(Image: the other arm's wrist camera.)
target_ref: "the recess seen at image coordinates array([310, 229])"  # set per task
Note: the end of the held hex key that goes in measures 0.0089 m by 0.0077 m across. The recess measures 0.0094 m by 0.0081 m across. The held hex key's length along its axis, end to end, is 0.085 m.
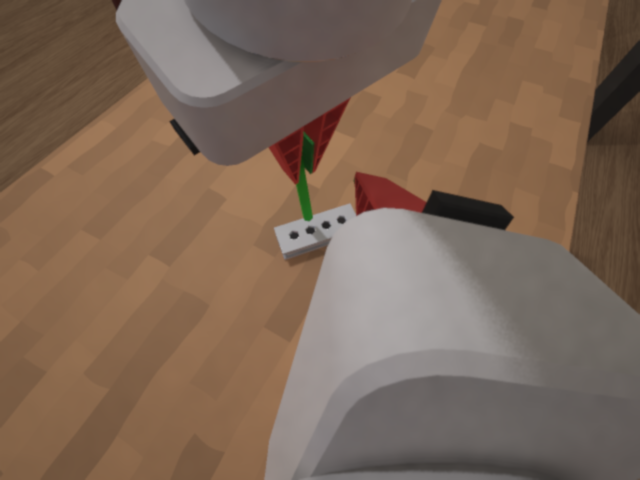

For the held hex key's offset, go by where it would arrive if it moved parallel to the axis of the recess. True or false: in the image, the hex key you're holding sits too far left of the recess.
True
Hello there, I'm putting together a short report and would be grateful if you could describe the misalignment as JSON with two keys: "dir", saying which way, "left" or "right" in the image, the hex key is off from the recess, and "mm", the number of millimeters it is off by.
{"dir": "left", "mm": 1.4}
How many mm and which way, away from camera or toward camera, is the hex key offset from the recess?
5.5 mm away from the camera.
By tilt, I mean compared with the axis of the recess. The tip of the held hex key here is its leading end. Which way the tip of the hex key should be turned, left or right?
It should be turned to the left.
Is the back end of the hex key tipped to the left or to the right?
left
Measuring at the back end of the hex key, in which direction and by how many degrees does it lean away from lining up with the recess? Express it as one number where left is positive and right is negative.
+4°
